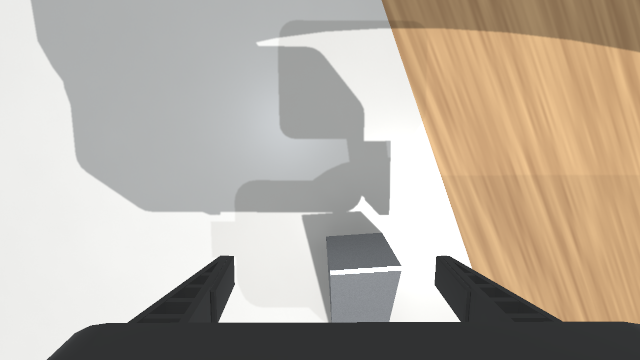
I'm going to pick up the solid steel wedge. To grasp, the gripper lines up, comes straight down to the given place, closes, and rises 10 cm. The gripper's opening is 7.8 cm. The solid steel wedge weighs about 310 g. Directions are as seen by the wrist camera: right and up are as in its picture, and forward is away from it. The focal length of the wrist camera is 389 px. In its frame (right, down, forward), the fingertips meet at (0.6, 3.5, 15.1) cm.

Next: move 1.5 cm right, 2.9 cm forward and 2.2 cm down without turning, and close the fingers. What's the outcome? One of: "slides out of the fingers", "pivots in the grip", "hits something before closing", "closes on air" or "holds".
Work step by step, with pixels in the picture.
Open fingertips: (281, 302) and (448, 302)
Their height above the table: 2.8 cm
Way in: clear.
The fingers overlap it by 0.5 cm from their tips.
Width at the pads: 2.9 cm
Once gripped, the pads press on it about 5° from head-on.
Weight: about 310 g
Center of mass: (359, 282), 0.2 cm horizontally from the middle of where it's gripped
The pads can hold that.
Answer: holds

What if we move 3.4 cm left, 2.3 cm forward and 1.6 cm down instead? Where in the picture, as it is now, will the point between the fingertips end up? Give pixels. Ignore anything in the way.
(256, 292)

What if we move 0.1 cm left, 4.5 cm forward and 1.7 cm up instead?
(329, 215)

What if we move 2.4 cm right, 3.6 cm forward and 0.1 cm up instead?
(382, 249)

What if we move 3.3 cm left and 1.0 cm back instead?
(247, 276)
